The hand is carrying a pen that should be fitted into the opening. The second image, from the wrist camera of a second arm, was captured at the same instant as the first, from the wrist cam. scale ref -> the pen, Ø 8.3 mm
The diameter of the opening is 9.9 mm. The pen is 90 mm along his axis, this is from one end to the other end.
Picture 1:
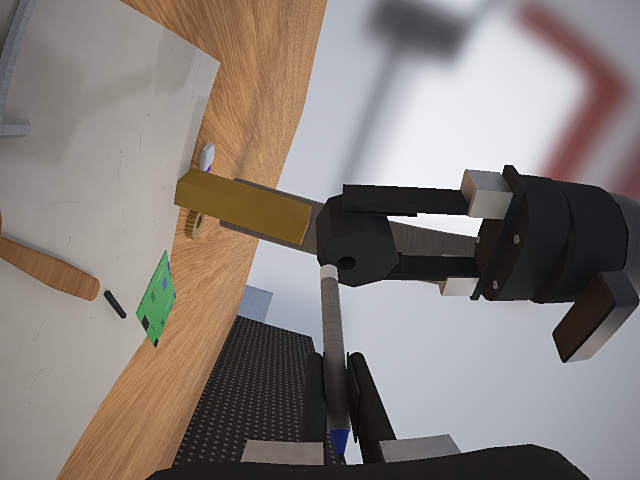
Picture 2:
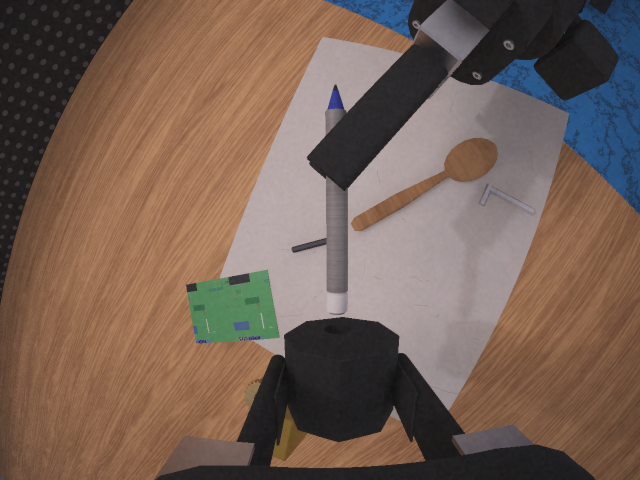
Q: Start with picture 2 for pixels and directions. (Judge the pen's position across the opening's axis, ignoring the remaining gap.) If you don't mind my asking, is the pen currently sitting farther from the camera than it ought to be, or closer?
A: farther
